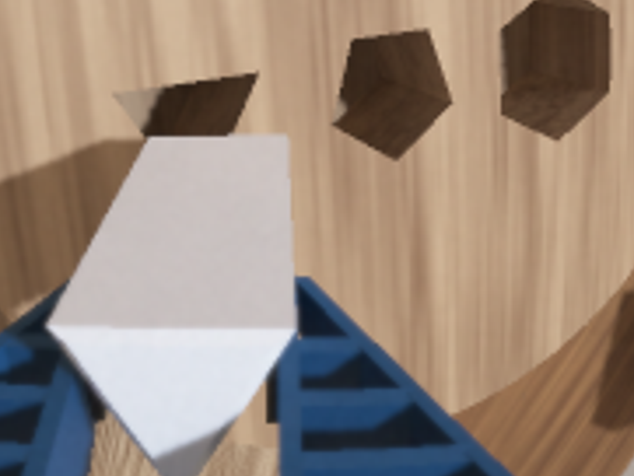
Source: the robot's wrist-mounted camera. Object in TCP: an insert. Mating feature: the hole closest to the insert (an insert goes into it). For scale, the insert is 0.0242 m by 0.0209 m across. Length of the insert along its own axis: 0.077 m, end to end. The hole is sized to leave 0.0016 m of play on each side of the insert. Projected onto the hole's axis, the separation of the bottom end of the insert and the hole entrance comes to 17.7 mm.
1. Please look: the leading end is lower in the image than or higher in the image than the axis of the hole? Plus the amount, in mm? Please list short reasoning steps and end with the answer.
Leading end at (220, 172), hole at (191, 125)
Gap along the axis ≈ 17.7 mm
Pushed straight in, it lands at (192, 147)
Its miss has a component of 21.8 px toward the bottom of the picture
Scale that way ≈ 4.96 px/mm
Offset = 21.8 / 4.96 = 4.4 mm
=> Lower, 4.4 mm
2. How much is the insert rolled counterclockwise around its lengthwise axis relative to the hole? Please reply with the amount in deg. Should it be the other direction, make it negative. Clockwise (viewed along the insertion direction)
-3
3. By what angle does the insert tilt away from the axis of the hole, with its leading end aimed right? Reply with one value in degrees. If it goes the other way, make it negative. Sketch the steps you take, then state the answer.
Leading end at (220, 172)
50 mm back along its center line: (195, 286)
If it were straight, that would be at (338, 276)
The difference has a component of 135.4 px left
At about 7.52 px/mm, that's 135.4 / 7.52 = 18.0 mm
Its back end leans asin(18.0 / 50) = 21° that way, so its leading end points right
=> +21
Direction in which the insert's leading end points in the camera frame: [0.02, -0.15, 0.99]
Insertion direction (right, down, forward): [-0.34, -0.14, 0.93]
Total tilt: 21°
